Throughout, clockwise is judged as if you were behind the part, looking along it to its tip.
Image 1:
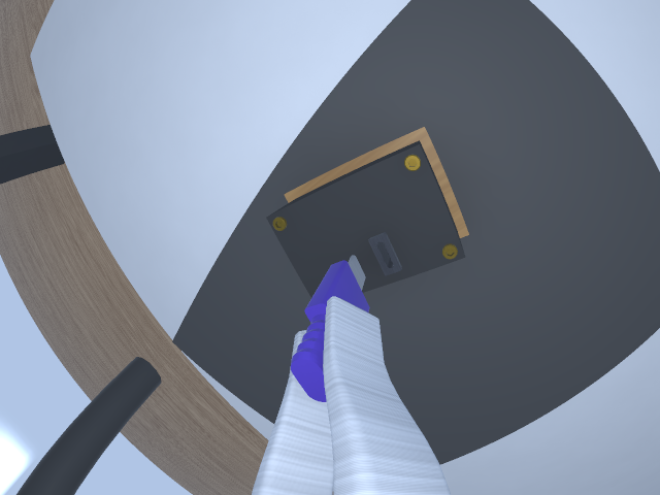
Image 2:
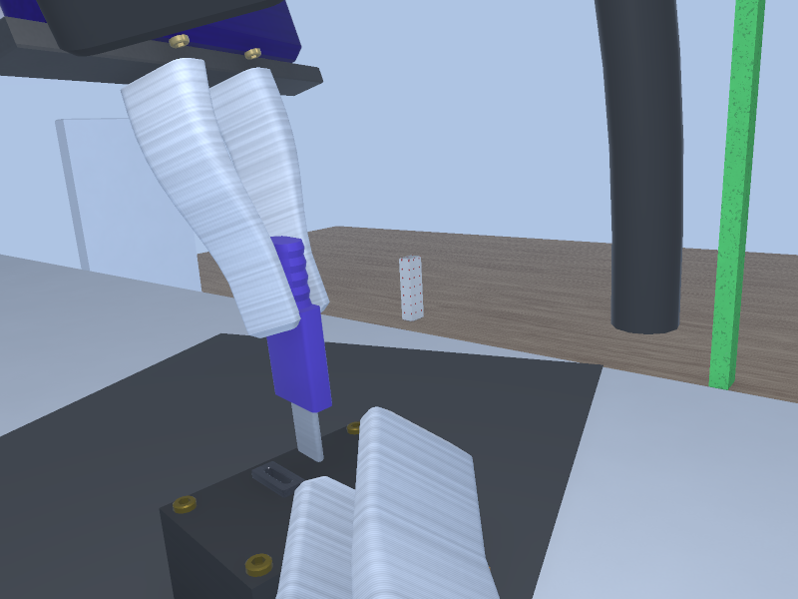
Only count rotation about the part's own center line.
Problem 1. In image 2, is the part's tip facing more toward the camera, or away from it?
Away
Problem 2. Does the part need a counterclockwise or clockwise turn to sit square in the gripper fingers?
Counterclockwise
